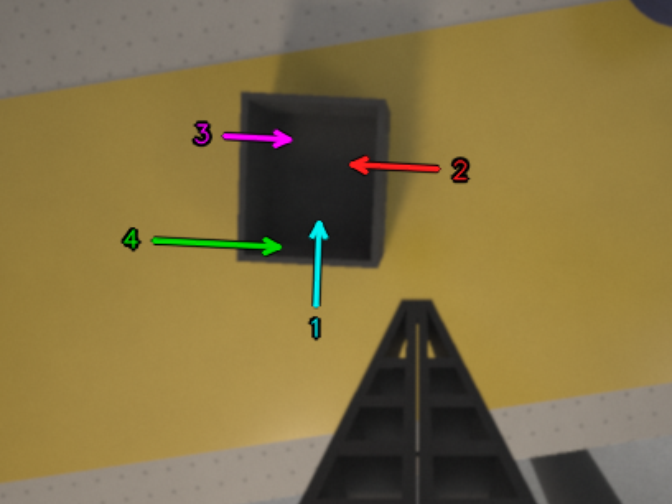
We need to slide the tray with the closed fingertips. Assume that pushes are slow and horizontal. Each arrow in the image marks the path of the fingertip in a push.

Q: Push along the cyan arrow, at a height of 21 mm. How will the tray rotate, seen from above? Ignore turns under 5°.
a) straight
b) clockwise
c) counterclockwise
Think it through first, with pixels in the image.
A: The push goes from (316, 305) to (319, 223).
In the image, it goes mostly up.
The center of mass is at (321, 181).
The push's line passes through the center of mass.
Pushing up, through the center of mass, slides it with almost no turn.
Answer: a
